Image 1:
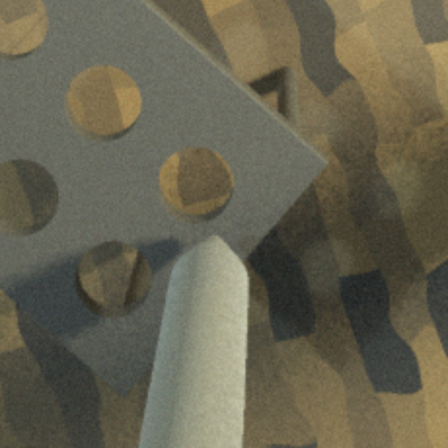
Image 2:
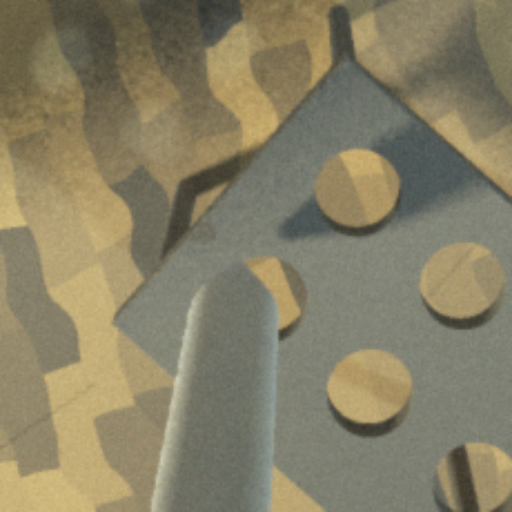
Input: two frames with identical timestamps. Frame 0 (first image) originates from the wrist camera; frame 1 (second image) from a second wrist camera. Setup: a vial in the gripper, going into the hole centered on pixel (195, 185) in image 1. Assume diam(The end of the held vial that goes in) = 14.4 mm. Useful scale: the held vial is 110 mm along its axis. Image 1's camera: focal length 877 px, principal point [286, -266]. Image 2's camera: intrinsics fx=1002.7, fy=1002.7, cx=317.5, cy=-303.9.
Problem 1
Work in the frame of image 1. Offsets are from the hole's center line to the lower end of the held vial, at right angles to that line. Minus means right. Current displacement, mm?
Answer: -5.3 mm
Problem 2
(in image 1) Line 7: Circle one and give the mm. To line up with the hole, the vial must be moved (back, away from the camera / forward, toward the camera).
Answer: Forward, toward the camera, 7.8 mm
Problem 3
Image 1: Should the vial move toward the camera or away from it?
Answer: toward
